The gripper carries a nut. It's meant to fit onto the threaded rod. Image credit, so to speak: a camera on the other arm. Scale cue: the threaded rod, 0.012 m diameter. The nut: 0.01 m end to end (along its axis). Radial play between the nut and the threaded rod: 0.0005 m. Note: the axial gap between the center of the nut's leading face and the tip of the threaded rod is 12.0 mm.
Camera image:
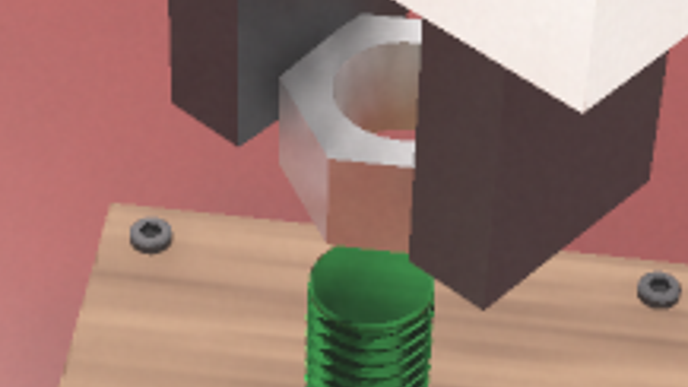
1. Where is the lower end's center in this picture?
(403, 178)

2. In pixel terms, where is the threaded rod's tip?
(371, 280)

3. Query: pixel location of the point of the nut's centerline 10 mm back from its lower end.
(408, 92)

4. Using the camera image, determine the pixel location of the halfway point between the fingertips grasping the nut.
(407, 143)

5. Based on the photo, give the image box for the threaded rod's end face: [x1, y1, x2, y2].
[308, 236, 434, 326]

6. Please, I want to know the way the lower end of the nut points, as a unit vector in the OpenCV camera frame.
[-0.03, 0.72, 0.69]

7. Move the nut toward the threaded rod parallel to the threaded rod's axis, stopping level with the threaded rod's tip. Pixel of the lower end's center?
(398, 274)

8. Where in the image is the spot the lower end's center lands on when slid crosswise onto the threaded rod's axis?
(375, 184)

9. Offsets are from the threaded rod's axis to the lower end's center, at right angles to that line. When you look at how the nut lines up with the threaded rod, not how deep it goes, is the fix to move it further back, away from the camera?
No

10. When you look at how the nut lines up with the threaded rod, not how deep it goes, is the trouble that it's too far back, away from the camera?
Yes

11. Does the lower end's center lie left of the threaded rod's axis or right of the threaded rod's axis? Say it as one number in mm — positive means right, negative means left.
2.4
